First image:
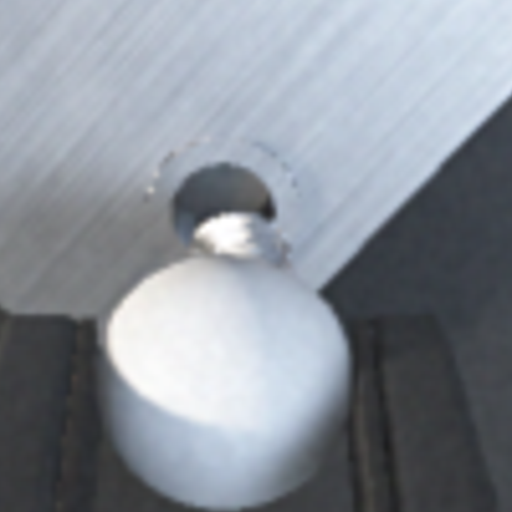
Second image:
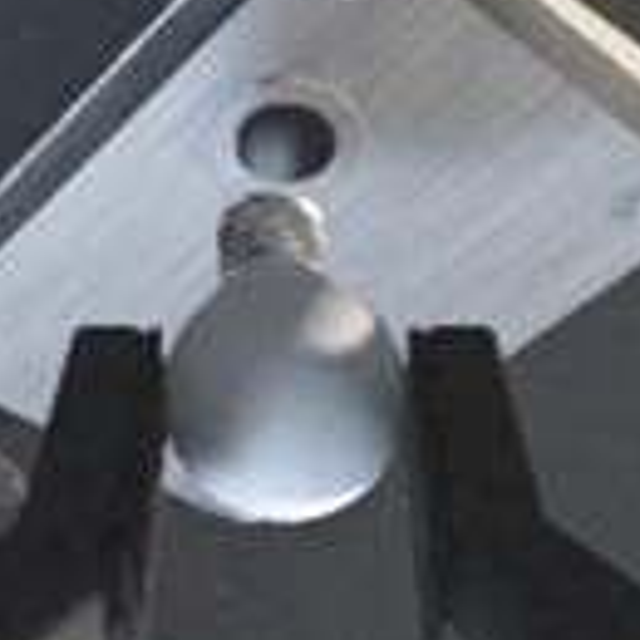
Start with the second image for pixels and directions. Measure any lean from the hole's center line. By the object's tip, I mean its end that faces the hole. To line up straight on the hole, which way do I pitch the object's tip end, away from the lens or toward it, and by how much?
Toward the lens, 3.9°
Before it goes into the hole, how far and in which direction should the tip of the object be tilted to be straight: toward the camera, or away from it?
3.9° toward the camera
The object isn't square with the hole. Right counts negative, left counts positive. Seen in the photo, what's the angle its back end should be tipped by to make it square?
3.8°
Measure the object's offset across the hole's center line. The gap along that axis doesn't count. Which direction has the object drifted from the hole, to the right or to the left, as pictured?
It has drifted to the left.
